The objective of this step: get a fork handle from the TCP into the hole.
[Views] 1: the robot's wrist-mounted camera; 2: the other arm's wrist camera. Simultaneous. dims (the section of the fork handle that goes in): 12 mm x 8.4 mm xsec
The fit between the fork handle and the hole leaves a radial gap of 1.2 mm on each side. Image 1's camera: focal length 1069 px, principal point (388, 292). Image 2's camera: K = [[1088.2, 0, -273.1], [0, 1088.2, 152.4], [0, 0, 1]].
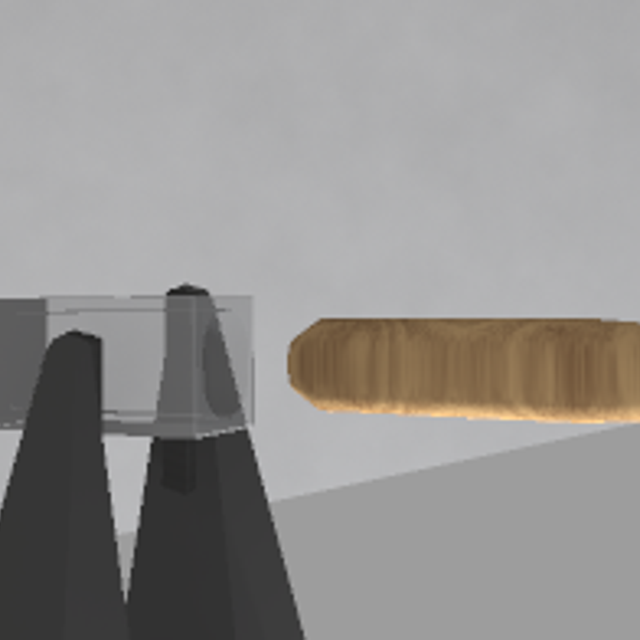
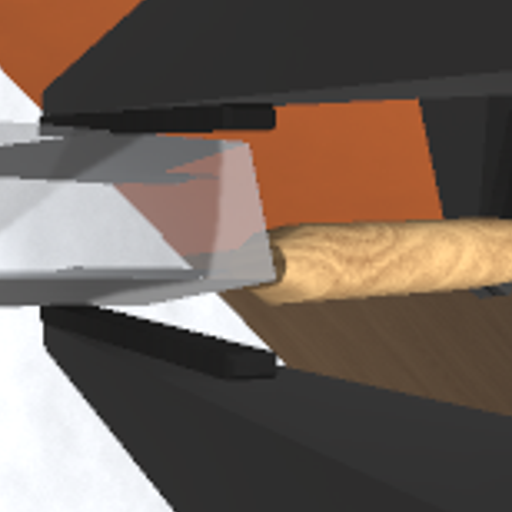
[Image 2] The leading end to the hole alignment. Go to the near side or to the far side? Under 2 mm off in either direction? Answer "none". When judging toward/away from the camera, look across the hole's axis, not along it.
none

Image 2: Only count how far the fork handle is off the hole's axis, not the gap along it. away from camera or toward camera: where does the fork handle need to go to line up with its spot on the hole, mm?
away from camera, 1.0 mm

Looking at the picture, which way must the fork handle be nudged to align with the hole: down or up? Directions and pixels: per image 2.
Up

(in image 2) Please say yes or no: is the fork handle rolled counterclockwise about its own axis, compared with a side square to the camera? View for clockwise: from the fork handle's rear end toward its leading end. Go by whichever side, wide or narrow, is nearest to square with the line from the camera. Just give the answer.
No
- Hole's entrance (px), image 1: (226, 363)
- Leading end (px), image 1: (298, 363)
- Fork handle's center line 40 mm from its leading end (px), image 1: (595, 370)
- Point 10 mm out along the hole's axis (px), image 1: (292, 364)
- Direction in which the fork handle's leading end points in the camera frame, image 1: [-0.89, 0.01, 0.46]
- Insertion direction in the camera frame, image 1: [-0.91, 0.02, 0.42]
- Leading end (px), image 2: (258, 265)
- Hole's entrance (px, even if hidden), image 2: (195, 228)
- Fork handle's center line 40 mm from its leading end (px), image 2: (475, 253)
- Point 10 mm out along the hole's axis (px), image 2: (259, 231)
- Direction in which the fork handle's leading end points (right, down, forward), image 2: [-0.90, -0.01, -0.43]
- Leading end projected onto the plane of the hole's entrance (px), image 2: (202, 264)
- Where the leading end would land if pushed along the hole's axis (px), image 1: (242, 363)

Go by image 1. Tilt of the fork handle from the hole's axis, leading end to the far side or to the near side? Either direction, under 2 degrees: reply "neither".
Far side

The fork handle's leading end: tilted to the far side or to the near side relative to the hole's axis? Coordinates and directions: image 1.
Far side
